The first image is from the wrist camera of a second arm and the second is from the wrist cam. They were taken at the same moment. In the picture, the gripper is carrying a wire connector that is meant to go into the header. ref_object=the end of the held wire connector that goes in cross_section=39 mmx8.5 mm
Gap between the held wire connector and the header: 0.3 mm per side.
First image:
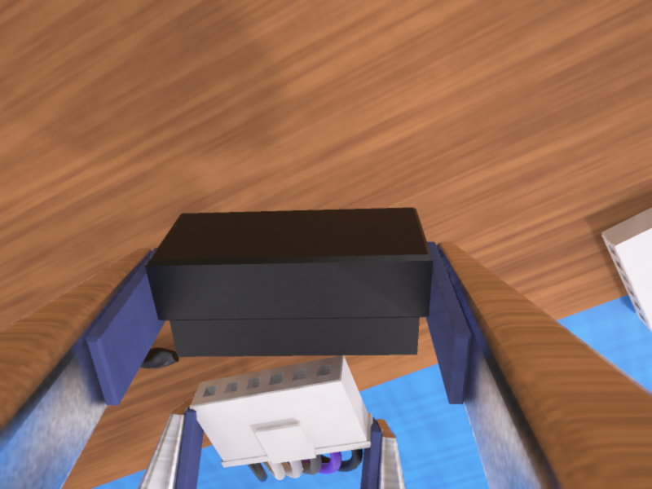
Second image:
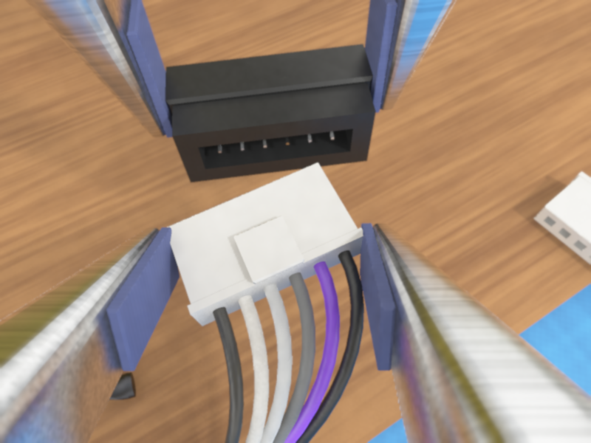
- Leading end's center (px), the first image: [265, 380]
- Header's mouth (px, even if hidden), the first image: [299, 326]
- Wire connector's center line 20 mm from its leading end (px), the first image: [294, 436]
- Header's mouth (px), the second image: [277, 149]
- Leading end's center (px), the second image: [246, 203]
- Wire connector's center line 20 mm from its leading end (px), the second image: [278, 271]
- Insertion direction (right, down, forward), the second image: [-0.12, -0.86, 0.50]
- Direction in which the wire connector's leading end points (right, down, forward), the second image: [-0.40, -0.78, 0.48]
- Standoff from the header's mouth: 1.58 cm
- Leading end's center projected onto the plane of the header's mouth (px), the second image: [241, 152]
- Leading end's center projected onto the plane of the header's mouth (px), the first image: [258, 328]
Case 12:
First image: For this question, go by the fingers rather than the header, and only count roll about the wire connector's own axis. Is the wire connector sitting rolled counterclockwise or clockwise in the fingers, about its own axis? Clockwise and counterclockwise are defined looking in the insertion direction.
Counterclockwise
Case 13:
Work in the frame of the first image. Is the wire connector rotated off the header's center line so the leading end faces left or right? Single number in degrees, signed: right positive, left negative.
-16
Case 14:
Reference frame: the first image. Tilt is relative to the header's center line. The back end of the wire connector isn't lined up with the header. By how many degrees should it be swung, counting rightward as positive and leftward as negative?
-16°
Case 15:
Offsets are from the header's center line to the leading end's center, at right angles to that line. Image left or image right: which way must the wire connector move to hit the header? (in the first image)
Image right
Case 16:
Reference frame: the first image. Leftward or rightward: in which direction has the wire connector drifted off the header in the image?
Leftward
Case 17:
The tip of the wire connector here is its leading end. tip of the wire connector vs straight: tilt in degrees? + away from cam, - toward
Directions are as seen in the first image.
+3°
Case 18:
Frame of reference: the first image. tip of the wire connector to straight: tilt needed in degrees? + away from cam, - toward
-3°
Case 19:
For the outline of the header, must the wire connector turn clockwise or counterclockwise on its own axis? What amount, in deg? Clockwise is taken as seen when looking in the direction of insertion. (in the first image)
Clockwise, 4 deg
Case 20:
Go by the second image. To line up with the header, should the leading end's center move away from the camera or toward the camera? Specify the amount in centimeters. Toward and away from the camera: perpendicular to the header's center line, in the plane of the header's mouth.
Away, 0.02 cm
